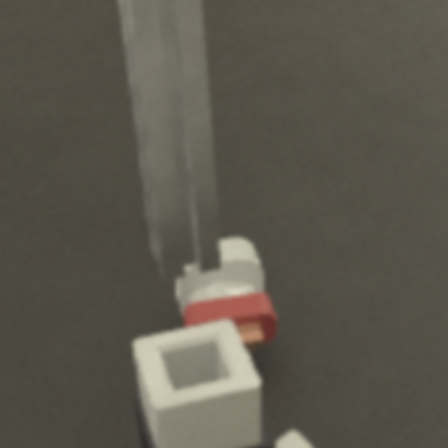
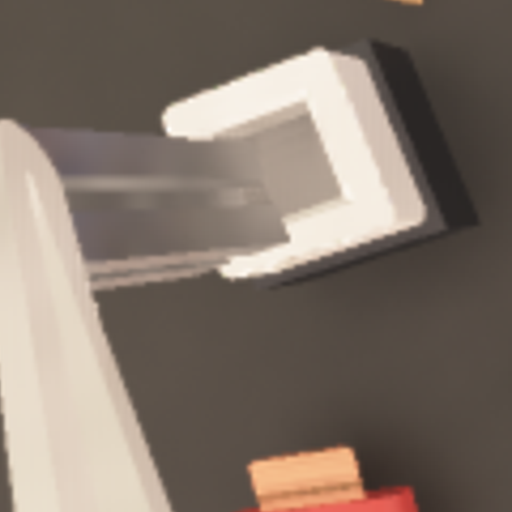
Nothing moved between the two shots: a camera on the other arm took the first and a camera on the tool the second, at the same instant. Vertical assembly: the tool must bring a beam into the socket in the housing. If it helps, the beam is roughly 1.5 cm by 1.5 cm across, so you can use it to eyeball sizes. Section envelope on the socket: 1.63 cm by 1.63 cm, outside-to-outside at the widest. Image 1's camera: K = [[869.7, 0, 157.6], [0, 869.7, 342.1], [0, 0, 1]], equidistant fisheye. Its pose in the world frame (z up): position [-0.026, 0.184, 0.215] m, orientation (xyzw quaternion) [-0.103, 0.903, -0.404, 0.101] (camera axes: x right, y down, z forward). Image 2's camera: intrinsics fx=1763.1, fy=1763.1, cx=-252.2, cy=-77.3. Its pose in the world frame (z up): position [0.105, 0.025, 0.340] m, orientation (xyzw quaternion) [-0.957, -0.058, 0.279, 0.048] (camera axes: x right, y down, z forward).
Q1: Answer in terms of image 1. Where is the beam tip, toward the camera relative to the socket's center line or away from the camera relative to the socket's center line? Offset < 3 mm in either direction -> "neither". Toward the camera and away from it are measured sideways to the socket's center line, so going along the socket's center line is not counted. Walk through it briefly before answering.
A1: Image 1: leading end at (185, 259), socket at (194, 361)
Image 2: leading end at (223, 209), socket at (274, 164)
Let g be the gap along the axis, d the offset away from image 1's camera, and s the offset to the right in image 1
s ≈ 0.4 mm
In image 1 it looks 26.5 mm out along the axis: 0.74 g + 0.67 d = 26.5
In image 2 it looks 6.6 mm across the axis (down is positive): 0.98 d + 0.18 s = 6.6
Solving: g = 29.8 mm, d = 6.7 mm
Answer: Away
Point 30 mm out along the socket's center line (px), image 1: (185, 273)
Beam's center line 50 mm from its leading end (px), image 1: (167, 81)
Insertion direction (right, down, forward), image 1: [0.10, 0.75, 0.65]
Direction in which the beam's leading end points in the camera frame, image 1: [0.10, 0.75, 0.65]
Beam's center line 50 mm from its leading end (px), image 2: (98, 214)
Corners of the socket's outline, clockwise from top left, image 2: (209, 133), (303, 98), (342, 196), (245, 229)
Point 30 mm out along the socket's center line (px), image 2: (216, 162)
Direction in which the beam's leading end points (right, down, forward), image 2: [0.53, 0.12, 0.84]
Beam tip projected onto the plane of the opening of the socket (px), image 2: (279, 206)
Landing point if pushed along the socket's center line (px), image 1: (194, 345)
